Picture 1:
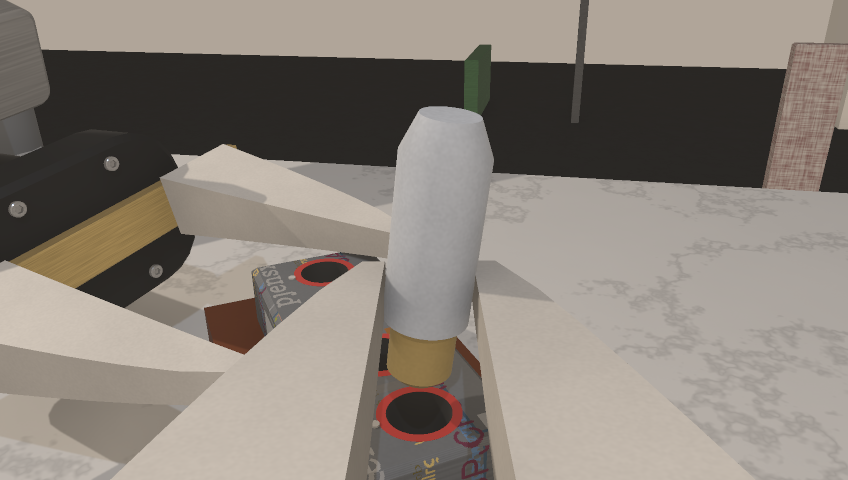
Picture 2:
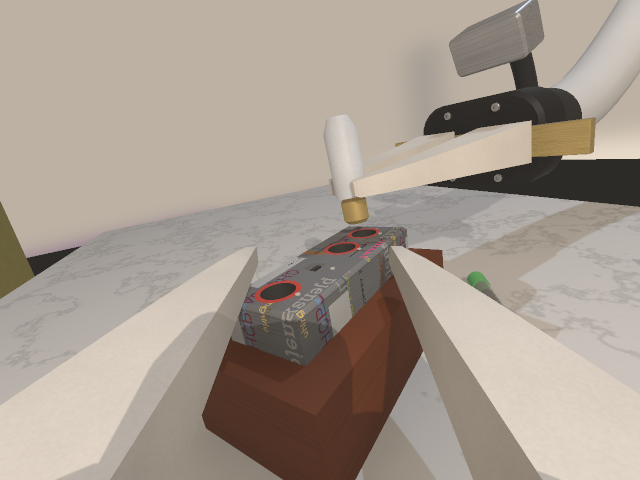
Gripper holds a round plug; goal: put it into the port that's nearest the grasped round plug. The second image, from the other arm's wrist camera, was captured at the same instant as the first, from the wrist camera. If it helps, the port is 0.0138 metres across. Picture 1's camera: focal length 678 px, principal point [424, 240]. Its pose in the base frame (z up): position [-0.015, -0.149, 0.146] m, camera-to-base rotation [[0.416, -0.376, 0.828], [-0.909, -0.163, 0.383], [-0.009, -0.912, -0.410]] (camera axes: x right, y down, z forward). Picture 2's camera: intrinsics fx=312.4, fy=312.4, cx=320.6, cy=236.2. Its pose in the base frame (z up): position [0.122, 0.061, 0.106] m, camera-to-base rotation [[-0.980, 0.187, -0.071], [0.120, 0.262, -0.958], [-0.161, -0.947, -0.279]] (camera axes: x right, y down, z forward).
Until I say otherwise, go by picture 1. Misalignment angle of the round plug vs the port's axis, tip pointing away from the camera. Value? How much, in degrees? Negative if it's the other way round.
1
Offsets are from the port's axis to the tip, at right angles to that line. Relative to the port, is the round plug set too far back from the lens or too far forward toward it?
Too far back from the lens, 3.3 mm.
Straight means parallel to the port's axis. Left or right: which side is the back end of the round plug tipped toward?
Right
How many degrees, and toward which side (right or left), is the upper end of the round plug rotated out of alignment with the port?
7° to the right
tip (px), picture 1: [418, 374]
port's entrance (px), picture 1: [419, 412]
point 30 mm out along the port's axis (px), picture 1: [417, 283]
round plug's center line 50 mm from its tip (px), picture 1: [447, 140]
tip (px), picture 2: [357, 222]
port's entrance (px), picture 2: [363, 233]
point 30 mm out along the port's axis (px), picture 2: [356, 178]
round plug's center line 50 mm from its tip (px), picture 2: [338, 127]
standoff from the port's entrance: 7.1 mm
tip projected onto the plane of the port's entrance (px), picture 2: [359, 234]
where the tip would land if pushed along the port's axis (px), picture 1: [418, 402]
